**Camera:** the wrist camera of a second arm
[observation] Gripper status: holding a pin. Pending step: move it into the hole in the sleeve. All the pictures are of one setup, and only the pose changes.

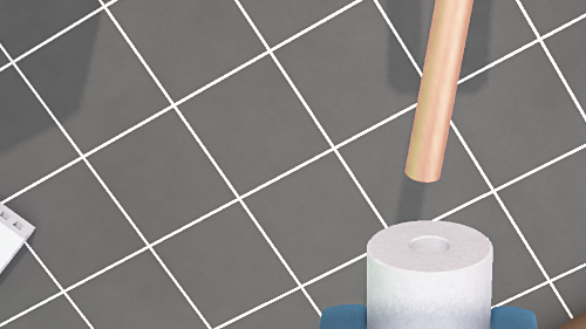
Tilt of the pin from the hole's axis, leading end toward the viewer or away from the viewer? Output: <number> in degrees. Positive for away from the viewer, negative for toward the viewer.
1
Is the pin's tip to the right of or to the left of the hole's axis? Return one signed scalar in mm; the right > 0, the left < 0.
-1
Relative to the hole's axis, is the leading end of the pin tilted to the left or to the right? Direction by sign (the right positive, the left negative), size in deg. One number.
-9
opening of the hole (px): (429, 244)
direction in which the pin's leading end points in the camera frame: [-0.18, 0.96, 0.23]

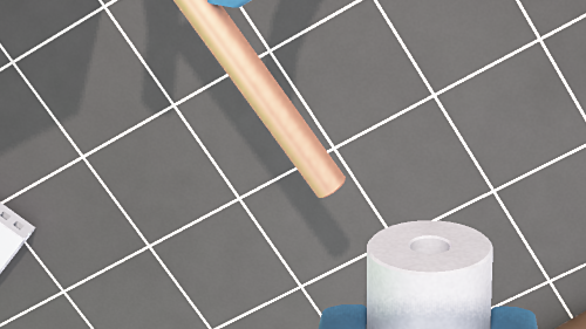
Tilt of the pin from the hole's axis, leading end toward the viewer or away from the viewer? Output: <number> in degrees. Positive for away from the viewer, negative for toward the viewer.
1
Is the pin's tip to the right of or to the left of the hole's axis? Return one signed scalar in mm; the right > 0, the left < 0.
-17
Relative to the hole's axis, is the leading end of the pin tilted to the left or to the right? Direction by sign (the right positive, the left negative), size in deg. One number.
34
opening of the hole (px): (429, 244)
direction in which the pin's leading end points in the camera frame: [0.53, 0.81, 0.24]

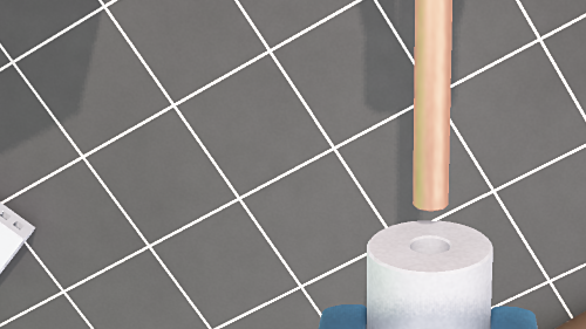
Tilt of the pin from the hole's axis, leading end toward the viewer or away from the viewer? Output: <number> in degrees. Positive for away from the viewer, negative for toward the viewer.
0
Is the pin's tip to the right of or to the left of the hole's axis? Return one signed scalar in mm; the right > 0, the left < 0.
0
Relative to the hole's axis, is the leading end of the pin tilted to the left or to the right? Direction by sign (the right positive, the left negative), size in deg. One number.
0
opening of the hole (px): (429, 244)
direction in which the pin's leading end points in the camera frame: [-0.02, 0.97, 0.22]

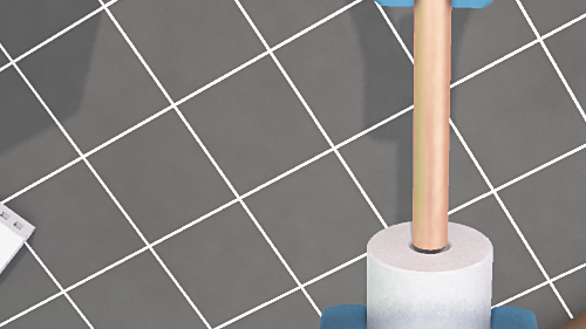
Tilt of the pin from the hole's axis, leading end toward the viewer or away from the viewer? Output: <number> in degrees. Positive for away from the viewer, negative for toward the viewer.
0
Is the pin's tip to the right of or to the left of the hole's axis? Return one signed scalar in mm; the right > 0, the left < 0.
0
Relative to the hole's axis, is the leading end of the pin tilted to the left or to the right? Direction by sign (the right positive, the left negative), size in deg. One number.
0
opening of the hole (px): (429, 244)
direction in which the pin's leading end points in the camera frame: [-0.02, 0.97, 0.22]

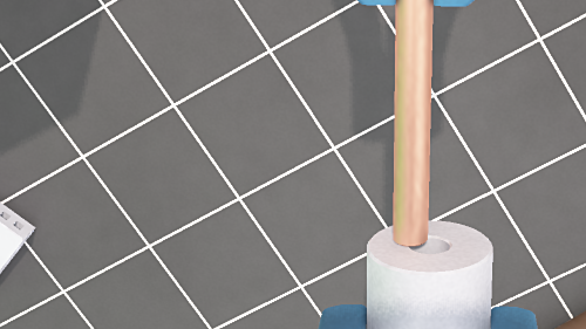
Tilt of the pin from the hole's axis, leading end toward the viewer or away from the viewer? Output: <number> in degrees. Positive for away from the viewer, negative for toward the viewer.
2
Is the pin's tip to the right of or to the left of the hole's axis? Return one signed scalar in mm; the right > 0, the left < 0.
-3
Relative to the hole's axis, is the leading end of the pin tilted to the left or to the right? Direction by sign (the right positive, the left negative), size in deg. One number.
0
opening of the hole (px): (429, 244)
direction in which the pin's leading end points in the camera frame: [-0.03, 0.97, 0.26]

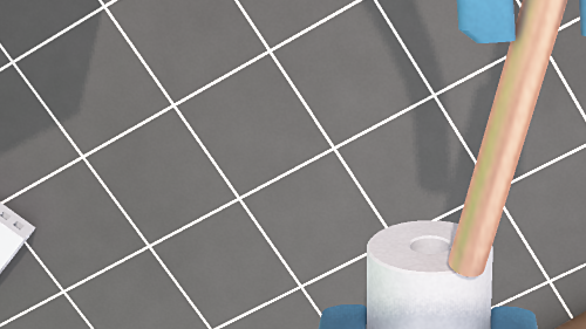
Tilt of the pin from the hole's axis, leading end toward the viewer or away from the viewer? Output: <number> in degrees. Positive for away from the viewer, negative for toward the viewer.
12
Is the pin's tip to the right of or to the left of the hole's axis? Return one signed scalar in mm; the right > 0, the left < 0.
6
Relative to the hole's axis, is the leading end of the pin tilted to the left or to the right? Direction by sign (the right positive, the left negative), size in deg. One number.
-12
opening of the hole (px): (429, 244)
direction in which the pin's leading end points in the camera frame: [-0.23, 0.88, 0.42]

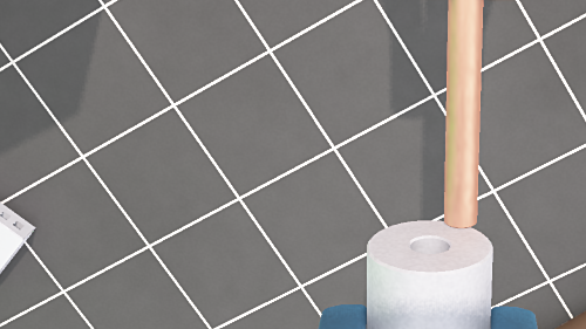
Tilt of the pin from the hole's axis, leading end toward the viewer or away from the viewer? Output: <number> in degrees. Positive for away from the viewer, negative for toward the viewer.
0
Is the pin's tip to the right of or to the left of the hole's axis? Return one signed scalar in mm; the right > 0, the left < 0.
5
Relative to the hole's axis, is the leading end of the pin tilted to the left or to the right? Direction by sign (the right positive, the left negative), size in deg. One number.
0
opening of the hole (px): (429, 244)
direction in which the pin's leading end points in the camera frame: [-0.02, 0.97, 0.22]
